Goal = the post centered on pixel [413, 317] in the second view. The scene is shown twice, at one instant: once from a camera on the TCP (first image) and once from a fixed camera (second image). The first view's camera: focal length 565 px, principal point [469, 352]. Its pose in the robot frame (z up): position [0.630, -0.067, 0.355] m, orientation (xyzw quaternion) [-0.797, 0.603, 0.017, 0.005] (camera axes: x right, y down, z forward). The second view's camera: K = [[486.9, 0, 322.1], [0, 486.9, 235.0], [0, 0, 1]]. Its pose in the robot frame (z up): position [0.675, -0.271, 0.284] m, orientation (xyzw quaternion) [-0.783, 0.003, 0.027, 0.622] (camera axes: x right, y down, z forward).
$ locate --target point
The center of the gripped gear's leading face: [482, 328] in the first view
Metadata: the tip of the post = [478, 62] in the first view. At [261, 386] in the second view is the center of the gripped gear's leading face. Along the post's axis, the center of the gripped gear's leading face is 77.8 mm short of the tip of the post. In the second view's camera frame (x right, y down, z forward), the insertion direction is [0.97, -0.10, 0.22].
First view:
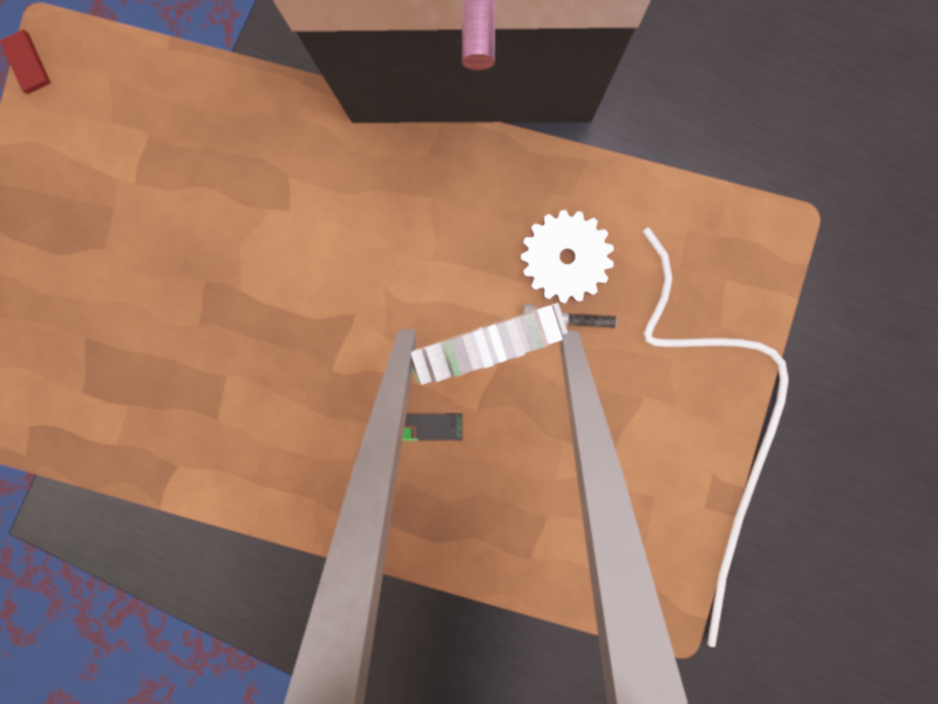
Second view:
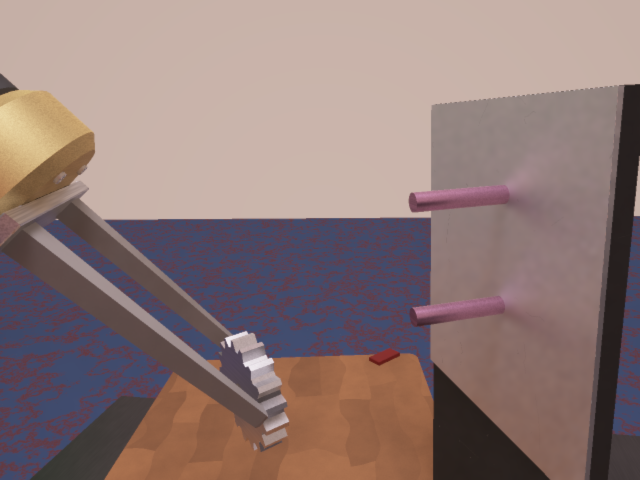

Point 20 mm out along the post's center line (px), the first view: [477, 130]
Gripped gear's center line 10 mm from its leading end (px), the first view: [491, 356]
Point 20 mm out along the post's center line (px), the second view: [375, 323]
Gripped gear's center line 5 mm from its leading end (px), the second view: [251, 389]
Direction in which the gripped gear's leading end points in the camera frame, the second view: [0.84, -0.20, 0.50]
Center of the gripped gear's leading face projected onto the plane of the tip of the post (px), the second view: [414, 360]
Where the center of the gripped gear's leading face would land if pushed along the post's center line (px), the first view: [483, 95]

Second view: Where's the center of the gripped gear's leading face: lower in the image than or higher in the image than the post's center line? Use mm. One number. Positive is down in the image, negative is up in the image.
20.9

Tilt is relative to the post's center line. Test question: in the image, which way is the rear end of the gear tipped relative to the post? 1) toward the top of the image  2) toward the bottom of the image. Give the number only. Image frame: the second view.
2

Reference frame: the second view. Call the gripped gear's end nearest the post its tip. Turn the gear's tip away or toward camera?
toward

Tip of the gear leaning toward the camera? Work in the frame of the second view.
No

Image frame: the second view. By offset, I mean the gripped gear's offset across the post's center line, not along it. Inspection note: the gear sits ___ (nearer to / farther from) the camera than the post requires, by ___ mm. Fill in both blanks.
Farther from, 9.1 mm
